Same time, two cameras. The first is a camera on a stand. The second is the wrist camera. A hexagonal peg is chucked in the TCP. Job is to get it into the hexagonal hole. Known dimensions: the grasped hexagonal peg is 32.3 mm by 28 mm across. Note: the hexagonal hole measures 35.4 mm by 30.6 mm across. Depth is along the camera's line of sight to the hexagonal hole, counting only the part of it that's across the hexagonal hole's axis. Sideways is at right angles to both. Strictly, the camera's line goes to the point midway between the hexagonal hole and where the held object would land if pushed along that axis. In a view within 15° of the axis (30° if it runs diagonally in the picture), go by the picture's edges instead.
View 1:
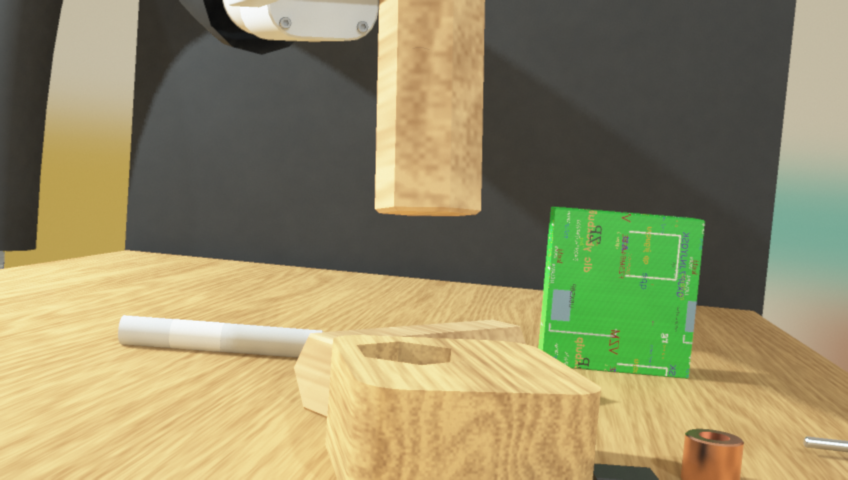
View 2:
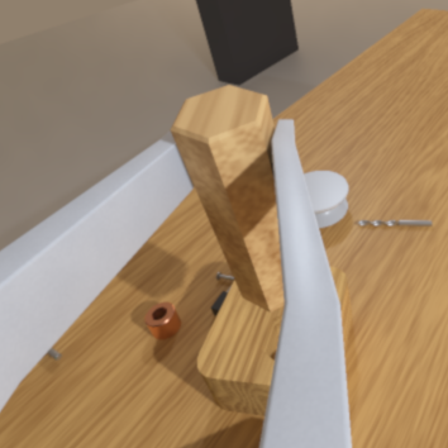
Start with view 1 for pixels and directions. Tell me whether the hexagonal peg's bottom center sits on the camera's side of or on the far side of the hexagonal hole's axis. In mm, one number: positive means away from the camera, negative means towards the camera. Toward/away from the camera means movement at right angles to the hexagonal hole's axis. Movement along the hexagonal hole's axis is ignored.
-0.2
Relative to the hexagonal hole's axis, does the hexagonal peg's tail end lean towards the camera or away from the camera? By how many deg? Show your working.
If it were straight, the hexagonal peg would be seen about 88° from end-on
It's seen about 93° from end-on
Its tail end leans 93 - 88 = 5° away from the camera, so its bottom points towards the camera
So: away, 5 degrees
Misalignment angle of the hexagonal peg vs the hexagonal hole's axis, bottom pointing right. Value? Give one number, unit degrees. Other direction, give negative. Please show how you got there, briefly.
Bottom at (427, 213)
50 mm back along its center line: (430, 49)
If it were straight, that would be at (440, 47)
The difference has a component of 9.9 px left
At about 3.31 px/mm, that's 9.9 / 3.31 = 3.0 mm
Its tail end leans asin(3.0 / 50) = 3° that way, so its bottom points right
So: 3
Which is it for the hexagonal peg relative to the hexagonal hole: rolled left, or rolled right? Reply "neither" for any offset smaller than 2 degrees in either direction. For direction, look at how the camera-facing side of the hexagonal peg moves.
right
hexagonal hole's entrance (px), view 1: (409, 352)
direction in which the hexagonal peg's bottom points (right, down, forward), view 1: [-0.02, 1.00, -0.02]
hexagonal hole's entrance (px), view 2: (293, 336)
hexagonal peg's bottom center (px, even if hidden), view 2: (275, 281)
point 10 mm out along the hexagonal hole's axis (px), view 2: (290, 324)
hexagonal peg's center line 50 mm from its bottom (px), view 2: (252, 211)
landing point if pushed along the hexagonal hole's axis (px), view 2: (290, 334)
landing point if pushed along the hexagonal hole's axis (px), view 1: (416, 353)
